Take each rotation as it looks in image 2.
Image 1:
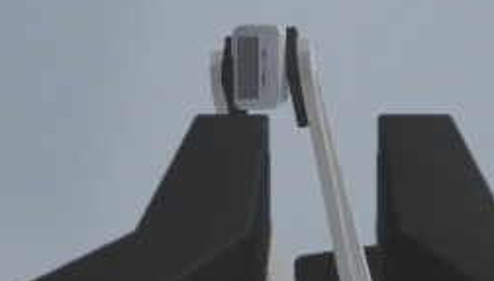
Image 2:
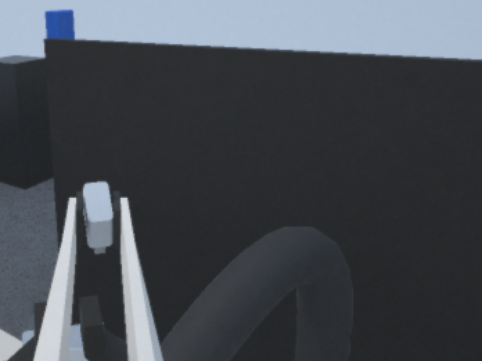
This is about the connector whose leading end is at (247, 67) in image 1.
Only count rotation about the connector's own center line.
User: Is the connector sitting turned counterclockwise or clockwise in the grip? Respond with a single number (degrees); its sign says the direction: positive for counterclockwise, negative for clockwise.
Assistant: 7
